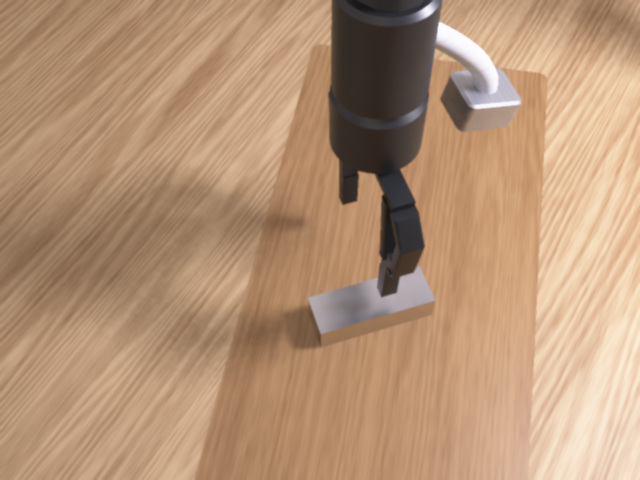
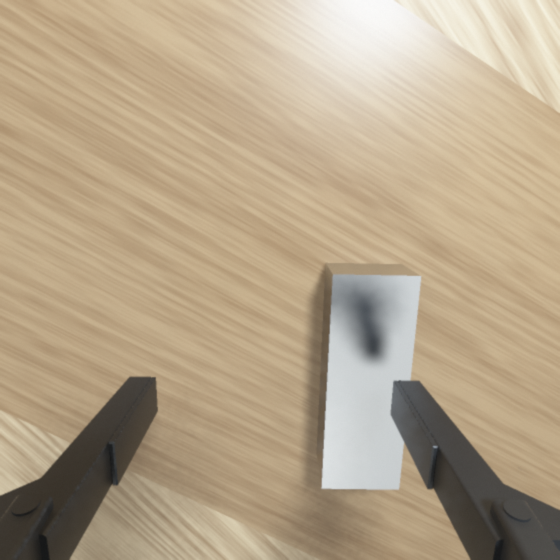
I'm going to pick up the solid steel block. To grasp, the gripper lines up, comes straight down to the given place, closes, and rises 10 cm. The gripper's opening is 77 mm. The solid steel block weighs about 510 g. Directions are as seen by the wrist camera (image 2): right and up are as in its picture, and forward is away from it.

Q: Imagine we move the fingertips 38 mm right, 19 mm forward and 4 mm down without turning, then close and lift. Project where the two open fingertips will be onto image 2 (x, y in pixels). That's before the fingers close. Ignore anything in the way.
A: (273, 388) and (477, 391)

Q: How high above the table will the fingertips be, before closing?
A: 26 mm

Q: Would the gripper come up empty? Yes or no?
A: Yes

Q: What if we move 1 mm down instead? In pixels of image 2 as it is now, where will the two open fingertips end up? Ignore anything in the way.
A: (157, 397) and (391, 401)
